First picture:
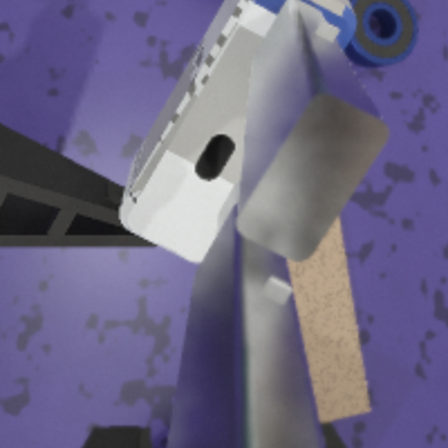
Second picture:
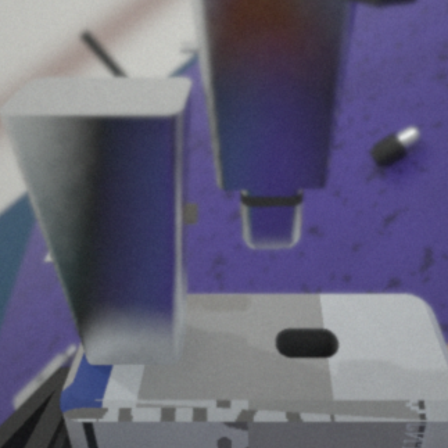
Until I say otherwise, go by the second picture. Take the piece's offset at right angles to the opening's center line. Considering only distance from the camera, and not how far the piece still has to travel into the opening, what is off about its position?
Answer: It is too far from the camera
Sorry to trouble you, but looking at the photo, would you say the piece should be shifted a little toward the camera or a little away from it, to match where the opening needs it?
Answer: toward
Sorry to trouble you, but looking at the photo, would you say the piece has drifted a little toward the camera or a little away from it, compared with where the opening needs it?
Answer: away
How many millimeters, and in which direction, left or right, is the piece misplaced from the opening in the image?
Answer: 5 mm, left
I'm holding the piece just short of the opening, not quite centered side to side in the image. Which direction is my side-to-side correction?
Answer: Rightward.
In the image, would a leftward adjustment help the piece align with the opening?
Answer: No
